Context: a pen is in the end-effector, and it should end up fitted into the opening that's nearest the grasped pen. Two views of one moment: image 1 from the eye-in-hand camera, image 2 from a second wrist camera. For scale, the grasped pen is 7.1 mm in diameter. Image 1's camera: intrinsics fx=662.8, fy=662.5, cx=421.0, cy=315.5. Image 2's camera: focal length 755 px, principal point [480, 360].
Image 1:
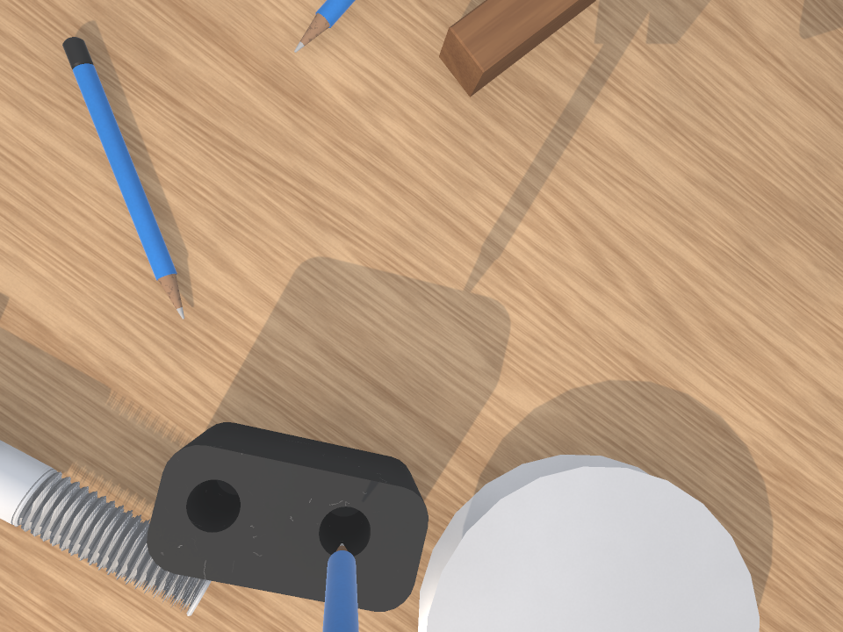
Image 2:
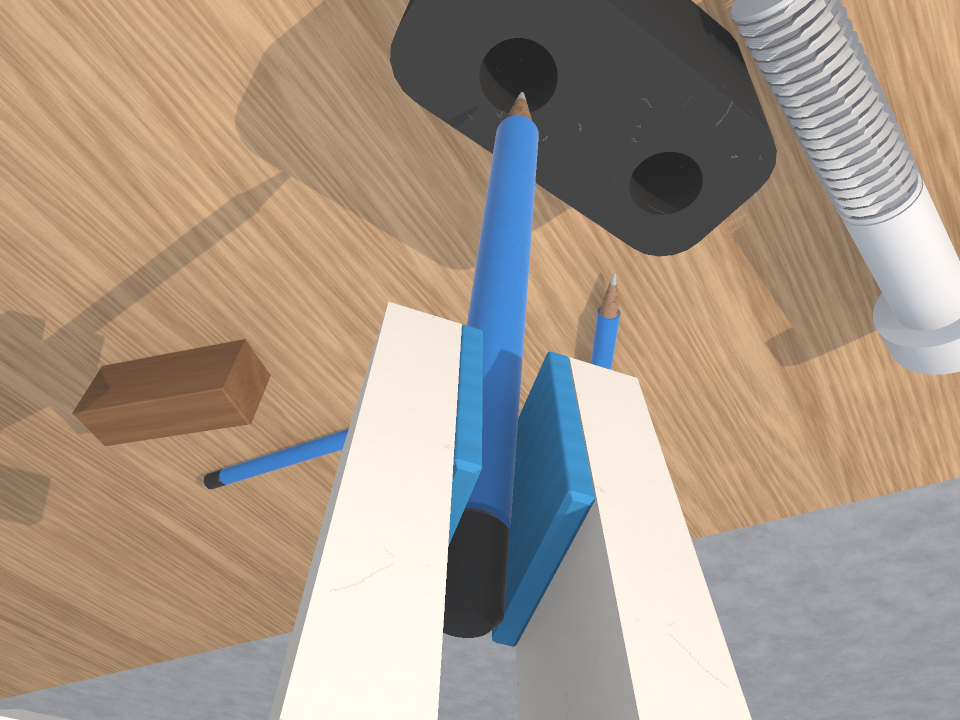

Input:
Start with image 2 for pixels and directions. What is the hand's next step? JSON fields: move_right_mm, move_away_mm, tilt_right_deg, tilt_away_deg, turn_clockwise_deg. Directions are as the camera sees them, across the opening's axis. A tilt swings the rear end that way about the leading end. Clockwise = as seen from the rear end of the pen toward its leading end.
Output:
{"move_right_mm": -1.0, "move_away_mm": 0.6, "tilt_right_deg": 0, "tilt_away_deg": 0, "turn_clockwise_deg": 0}
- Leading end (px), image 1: [341, 544]
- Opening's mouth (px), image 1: [344, 532]
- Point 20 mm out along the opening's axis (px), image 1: [345, 556]
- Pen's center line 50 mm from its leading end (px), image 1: [340, 625]
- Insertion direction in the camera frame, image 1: [-0.12, 0.02, 0.99]
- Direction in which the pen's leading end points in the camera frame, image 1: [-0.11, 0.02, 0.99]
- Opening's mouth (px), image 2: [518, 77]
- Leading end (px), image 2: [522, 93]
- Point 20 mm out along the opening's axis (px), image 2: [511, 128]
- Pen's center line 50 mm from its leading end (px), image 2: [503, 261]
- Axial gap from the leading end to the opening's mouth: 7.9 mm
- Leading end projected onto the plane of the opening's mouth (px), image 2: [524, 75]
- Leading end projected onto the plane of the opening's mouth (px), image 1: [342, 535]
